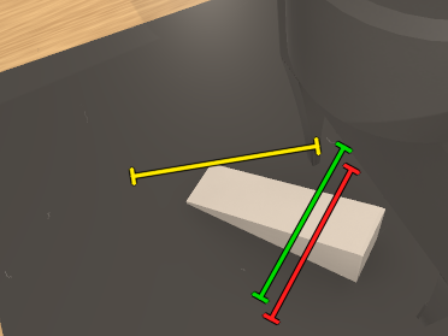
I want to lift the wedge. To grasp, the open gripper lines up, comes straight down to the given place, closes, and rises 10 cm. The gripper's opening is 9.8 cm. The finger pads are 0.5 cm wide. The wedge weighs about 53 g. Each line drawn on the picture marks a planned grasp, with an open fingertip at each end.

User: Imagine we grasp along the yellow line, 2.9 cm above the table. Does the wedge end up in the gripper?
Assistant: No.
